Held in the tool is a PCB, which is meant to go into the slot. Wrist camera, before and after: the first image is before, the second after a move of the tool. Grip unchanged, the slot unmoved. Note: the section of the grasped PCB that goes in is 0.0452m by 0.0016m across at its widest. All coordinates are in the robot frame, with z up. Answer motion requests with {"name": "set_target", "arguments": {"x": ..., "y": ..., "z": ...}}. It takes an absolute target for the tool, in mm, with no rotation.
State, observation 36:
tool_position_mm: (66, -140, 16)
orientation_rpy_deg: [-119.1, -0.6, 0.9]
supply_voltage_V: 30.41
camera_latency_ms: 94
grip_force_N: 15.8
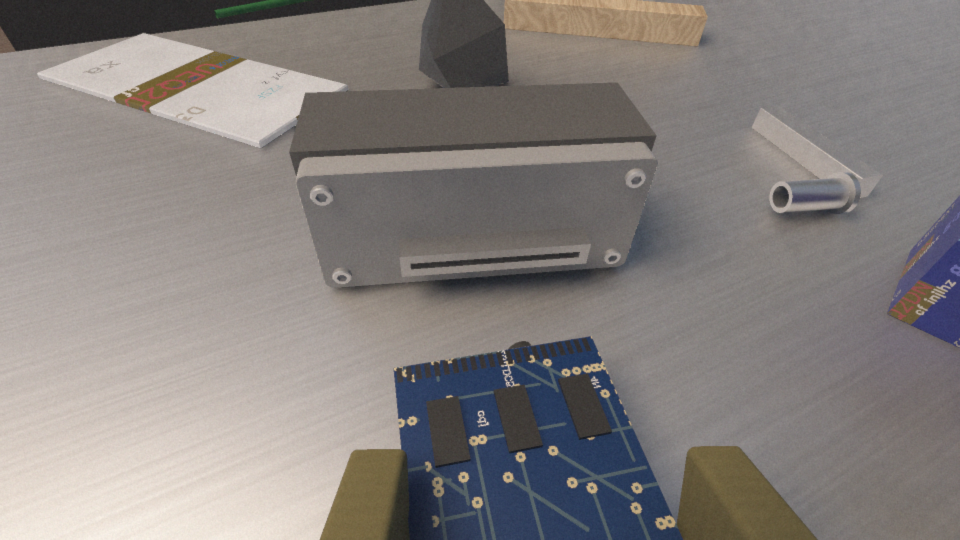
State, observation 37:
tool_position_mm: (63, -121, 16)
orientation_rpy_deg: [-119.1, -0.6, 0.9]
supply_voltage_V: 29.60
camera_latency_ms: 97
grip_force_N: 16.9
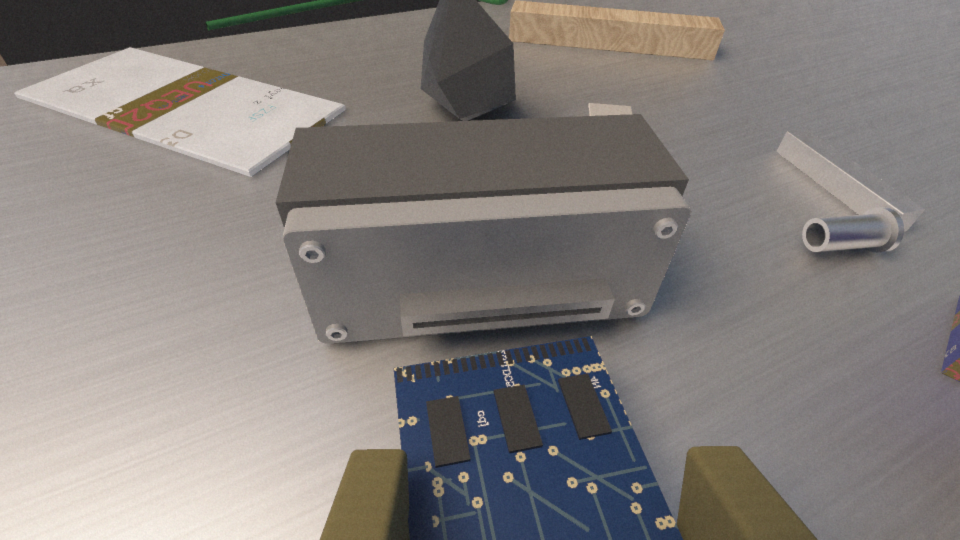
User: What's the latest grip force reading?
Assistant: 16.9 N

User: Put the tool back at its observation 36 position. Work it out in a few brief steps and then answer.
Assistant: Now at (63, -121, 16)
Move by (3, -19, 0)
x: 63 + 3 = 66
y: -121 - 19 = -140
z: 16 + 0 = 16
So: {"name": "set_target", "arguments": {"x": 66, "y": -140, "z": 16}}
